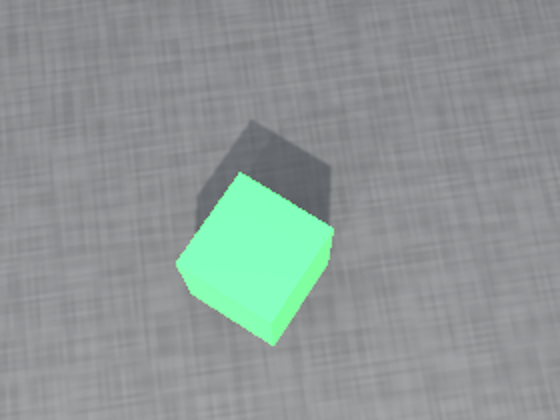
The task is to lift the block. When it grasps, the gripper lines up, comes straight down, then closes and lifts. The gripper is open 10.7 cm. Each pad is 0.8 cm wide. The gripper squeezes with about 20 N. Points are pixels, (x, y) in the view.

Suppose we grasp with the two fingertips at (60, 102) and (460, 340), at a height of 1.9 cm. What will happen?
It's held firmly, and lifts cleanly.
